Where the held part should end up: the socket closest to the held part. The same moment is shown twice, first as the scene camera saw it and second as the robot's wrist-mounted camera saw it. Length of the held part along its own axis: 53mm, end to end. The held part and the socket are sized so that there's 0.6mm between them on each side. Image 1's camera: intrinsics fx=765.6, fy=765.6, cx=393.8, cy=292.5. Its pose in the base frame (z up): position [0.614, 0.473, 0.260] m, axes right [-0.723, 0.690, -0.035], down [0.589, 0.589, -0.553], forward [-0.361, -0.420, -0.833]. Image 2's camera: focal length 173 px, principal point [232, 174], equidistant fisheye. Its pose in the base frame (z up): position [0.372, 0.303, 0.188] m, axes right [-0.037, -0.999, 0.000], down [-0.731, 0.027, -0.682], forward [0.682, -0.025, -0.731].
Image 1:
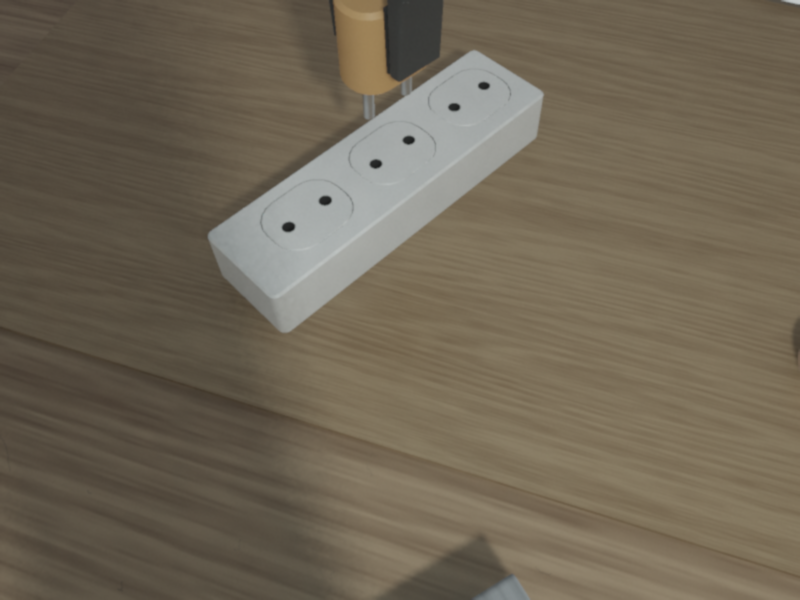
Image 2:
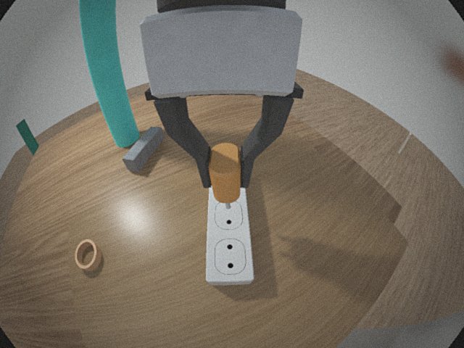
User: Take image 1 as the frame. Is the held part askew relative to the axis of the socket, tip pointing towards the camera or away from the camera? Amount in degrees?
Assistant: 1° away
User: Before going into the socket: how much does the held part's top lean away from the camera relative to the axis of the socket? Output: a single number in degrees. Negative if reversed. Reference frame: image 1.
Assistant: -1
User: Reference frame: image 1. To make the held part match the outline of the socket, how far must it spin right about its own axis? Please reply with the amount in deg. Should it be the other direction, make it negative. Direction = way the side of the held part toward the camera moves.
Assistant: 2
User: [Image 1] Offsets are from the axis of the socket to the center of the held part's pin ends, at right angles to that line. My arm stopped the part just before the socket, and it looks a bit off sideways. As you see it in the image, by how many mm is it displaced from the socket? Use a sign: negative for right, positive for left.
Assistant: +1 mm
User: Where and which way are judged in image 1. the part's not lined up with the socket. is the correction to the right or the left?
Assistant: to the right
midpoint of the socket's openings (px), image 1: [392, 151]
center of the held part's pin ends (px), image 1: [387, 104]
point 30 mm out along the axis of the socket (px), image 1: [389, 96]
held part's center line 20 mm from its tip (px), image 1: [386, 63]
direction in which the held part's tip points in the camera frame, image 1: [0.01, 0.53, 0.85]
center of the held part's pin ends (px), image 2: [228, 199]
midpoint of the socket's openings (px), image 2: [228, 214]
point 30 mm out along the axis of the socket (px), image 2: [228, 198]
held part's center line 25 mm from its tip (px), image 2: [226, 182]
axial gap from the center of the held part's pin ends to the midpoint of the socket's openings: 27 mm
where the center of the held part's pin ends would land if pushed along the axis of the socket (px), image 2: [228, 213]
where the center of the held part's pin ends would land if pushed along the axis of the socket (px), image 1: [390, 153]
